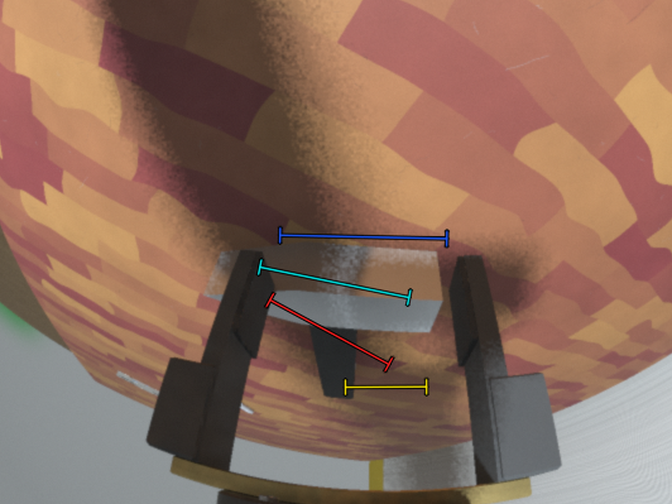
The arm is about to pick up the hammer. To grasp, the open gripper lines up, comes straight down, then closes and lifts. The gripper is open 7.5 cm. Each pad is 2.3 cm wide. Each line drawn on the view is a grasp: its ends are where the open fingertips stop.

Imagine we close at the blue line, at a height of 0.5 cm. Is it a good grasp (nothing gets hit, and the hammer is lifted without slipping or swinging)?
No
